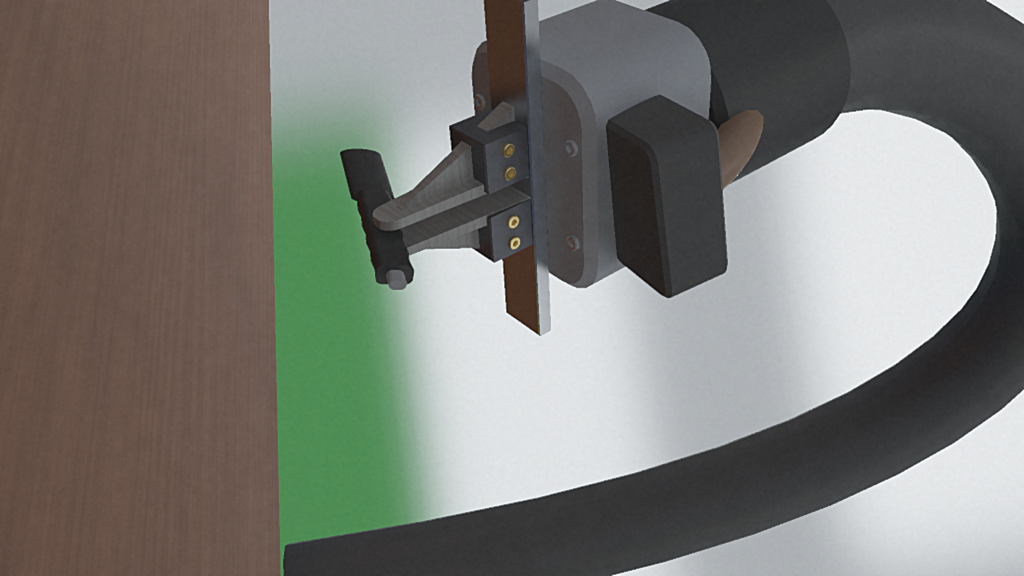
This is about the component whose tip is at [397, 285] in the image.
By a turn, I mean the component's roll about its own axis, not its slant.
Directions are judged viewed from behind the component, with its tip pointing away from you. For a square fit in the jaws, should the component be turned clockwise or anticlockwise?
clockwise

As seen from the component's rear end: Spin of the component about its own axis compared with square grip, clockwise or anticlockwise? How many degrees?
anticlockwise, 14.1°

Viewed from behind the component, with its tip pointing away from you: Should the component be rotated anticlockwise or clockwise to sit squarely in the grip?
clockwise

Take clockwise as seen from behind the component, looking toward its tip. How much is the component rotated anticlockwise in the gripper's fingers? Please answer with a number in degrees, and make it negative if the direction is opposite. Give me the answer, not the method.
14.1
